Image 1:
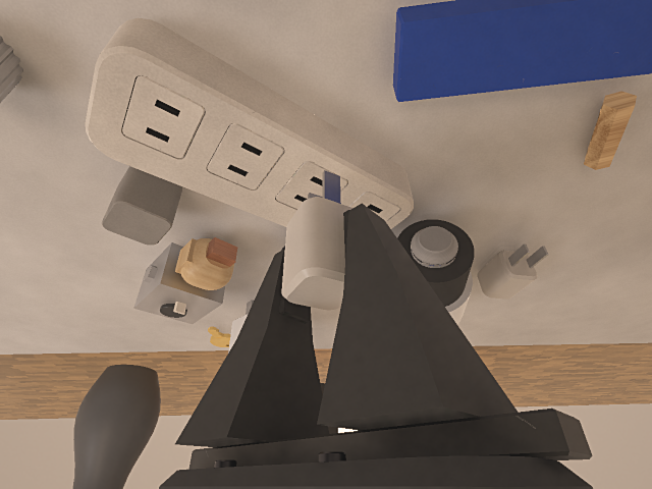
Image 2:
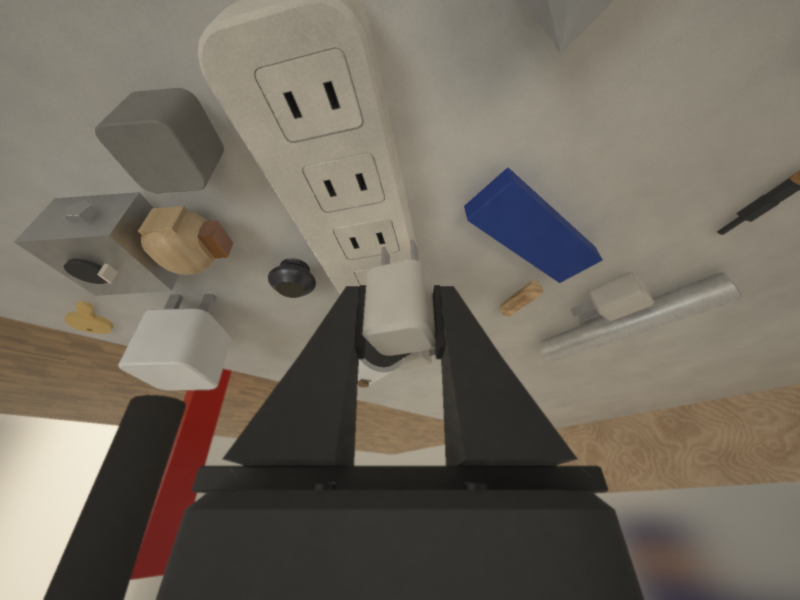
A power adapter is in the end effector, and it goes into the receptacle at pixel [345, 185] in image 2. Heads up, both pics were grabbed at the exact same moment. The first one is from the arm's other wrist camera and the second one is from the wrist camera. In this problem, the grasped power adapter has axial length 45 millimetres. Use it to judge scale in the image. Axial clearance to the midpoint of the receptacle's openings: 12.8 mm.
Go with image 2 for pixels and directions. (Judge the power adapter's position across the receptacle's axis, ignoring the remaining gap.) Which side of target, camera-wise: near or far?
Far.

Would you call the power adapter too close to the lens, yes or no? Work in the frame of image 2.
No

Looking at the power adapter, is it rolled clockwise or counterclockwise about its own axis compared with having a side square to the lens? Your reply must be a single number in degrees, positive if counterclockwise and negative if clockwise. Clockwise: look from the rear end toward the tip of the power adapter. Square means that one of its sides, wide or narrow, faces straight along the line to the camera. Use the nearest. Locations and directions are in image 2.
19

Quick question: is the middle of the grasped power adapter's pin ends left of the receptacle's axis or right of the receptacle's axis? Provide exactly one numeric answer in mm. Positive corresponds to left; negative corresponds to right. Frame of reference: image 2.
-22

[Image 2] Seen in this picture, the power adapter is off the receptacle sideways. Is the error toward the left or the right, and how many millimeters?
Toward the right, 22 mm

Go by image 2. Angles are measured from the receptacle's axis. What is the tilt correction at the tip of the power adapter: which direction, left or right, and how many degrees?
Left, 2°

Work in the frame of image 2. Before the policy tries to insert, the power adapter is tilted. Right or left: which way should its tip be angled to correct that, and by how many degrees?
Left, 2 degrees

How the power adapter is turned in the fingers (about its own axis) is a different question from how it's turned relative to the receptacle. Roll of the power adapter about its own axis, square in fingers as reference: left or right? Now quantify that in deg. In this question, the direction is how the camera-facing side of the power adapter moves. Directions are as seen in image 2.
Left, 19 degrees

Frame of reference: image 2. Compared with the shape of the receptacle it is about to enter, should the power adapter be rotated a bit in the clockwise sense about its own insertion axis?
Yes

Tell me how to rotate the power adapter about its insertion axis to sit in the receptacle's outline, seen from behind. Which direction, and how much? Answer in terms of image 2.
Clockwise, 8 degrees
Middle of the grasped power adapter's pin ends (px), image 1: [323, 184]
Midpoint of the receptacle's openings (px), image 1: [244, 160]
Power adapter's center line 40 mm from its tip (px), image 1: [322, 280]
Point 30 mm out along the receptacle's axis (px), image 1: [235, 219]
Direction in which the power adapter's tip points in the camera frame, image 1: [0.00, -0.83, 0.56]
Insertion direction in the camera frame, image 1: [-0.03, -0.81, 0.59]
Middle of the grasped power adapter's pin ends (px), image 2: [400, 247]
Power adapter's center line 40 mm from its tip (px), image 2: [400, 330]
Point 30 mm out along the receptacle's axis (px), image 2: [340, 240]
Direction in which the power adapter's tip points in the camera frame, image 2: [0.00, -0.83, 0.56]
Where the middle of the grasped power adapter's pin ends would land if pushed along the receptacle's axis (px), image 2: [398, 227]
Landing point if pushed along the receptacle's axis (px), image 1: [322, 161]
